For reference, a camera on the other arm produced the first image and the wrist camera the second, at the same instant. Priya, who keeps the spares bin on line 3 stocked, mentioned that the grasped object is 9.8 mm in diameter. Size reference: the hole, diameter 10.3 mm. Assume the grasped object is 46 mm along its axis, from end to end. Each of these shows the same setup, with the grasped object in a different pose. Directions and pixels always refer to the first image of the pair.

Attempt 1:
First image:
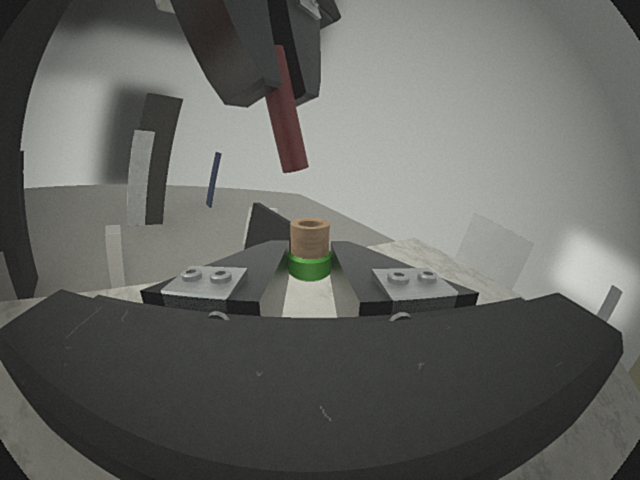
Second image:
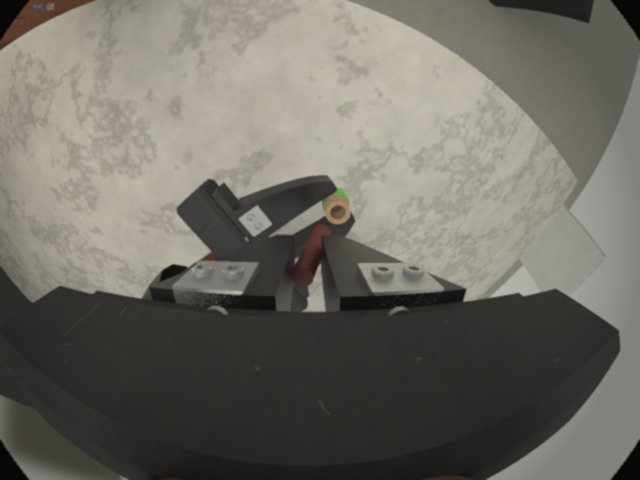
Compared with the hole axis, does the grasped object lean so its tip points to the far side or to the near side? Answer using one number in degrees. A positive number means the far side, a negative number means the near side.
7
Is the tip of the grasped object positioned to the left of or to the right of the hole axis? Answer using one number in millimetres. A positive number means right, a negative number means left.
-5.9
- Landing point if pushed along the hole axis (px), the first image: (295, 230)

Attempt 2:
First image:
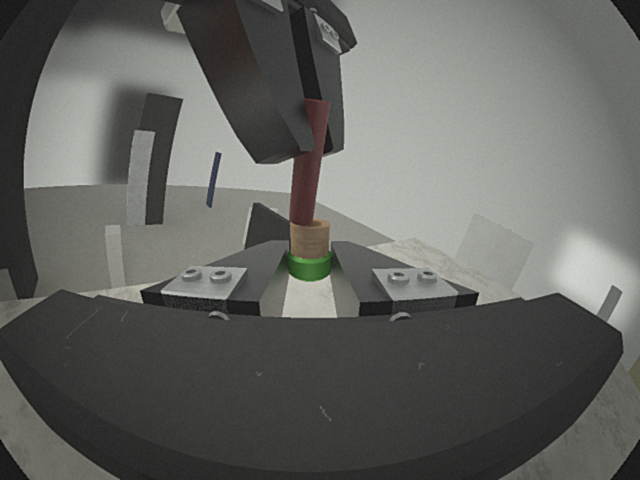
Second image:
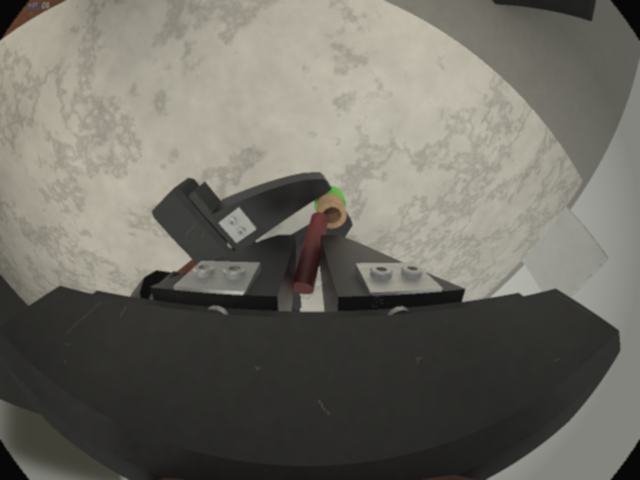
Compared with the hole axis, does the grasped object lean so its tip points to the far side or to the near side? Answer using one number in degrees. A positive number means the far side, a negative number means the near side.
17
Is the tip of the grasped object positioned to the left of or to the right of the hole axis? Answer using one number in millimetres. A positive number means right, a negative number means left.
-3.8
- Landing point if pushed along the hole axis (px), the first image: (300, 227)

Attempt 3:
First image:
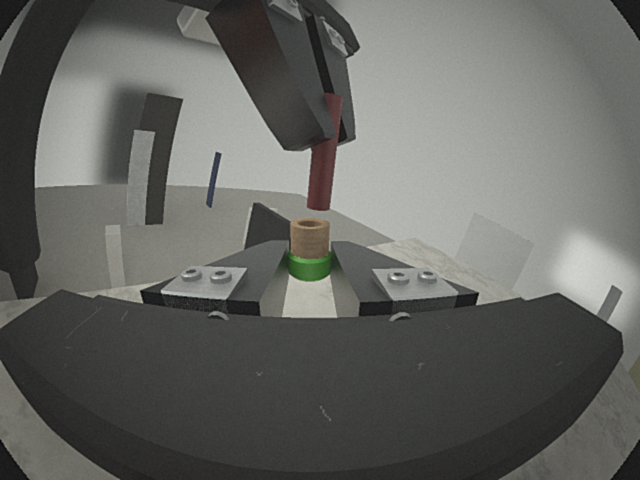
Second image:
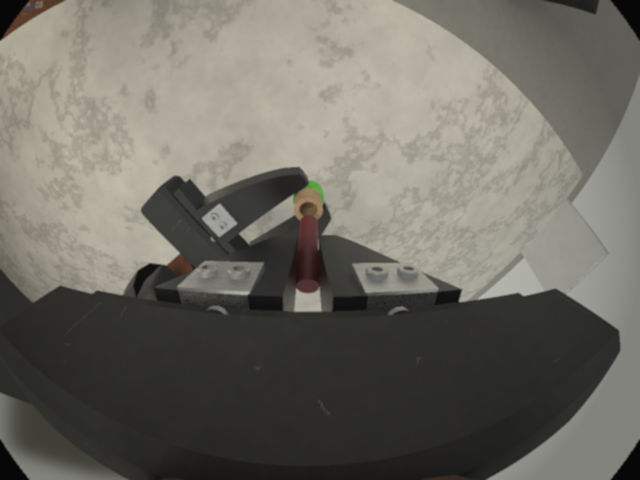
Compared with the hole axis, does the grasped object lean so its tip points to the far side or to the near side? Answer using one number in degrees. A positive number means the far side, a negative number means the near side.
3
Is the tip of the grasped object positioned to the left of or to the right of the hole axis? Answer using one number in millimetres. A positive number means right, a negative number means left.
3.2
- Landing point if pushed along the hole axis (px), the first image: (317, 224)

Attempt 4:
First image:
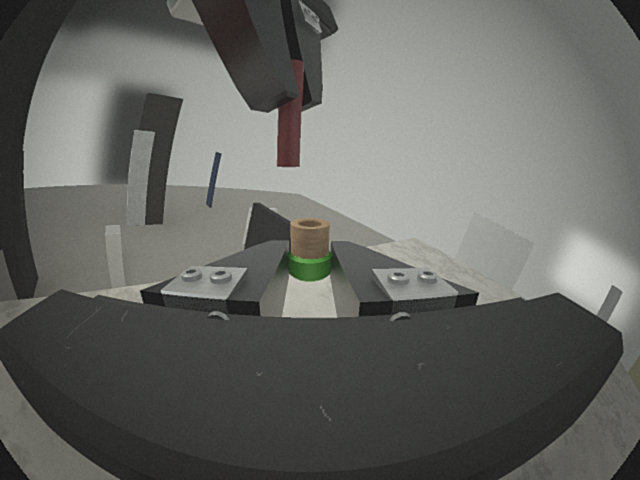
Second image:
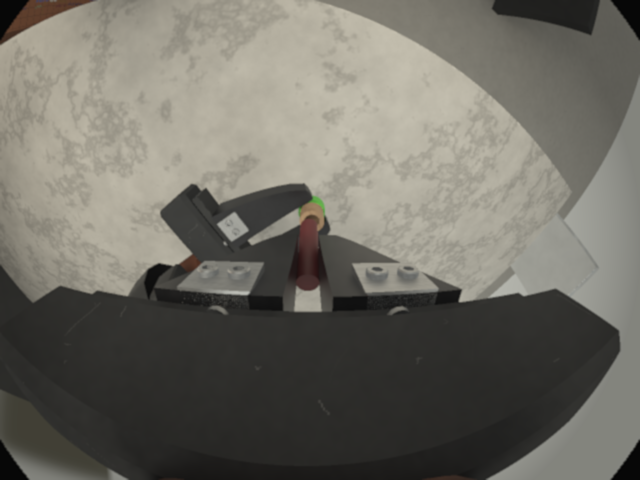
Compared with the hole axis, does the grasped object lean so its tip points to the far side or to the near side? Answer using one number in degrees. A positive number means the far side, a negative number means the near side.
1
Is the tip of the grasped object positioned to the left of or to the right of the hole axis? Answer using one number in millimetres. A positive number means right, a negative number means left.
-9.5
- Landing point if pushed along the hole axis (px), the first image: (288, 220)
